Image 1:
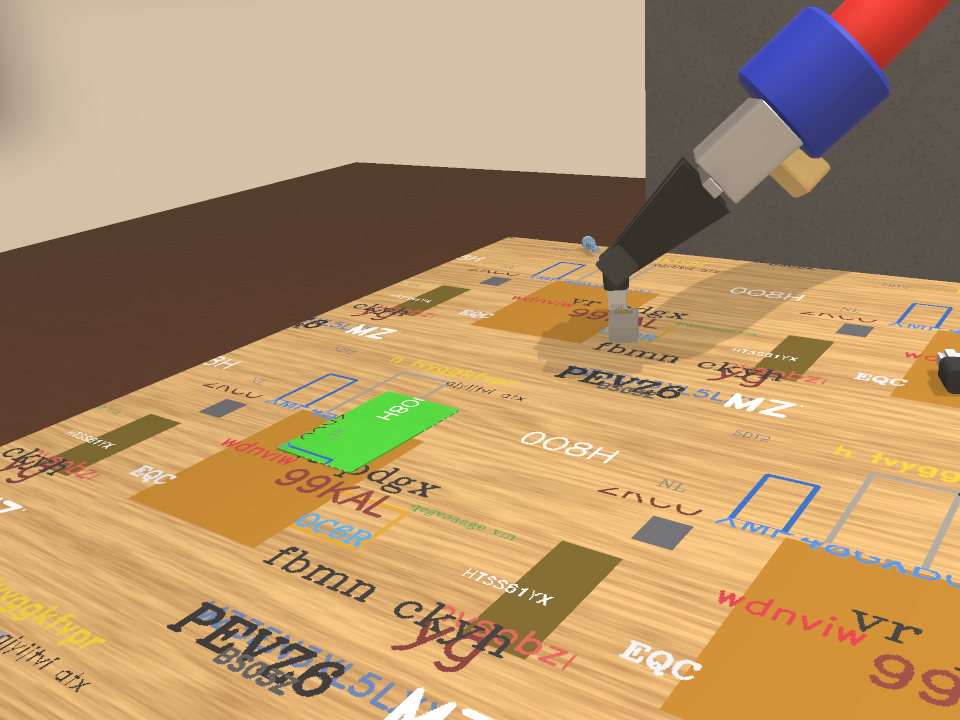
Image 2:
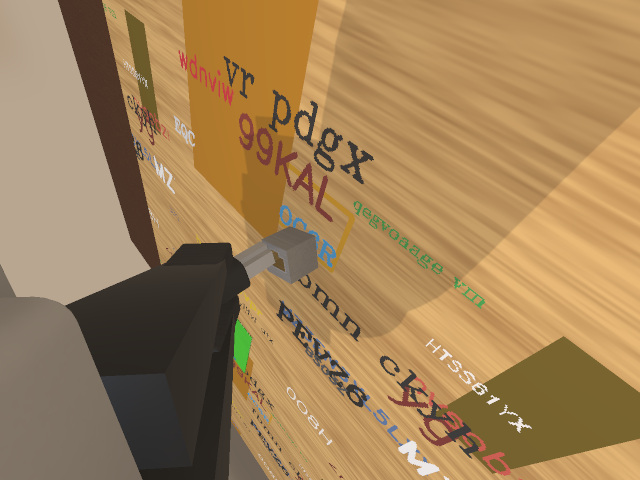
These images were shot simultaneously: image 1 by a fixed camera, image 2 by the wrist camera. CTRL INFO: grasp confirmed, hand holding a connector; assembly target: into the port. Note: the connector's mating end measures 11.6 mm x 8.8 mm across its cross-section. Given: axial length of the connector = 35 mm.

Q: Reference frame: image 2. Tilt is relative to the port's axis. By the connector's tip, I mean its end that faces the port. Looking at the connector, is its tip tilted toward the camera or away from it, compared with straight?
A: toward
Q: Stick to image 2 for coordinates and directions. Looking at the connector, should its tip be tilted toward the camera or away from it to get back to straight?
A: away
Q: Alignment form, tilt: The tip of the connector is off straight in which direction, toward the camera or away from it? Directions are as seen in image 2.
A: The tip is off straight by 5.9° toward the camera.
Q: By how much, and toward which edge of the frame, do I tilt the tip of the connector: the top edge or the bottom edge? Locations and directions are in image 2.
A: 4.3° toward the bottom edge
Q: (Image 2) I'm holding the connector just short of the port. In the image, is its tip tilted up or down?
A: Up
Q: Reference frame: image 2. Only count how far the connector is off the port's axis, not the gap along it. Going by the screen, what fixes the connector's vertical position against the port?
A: Bring it lower
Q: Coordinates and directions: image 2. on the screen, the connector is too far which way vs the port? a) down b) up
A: b
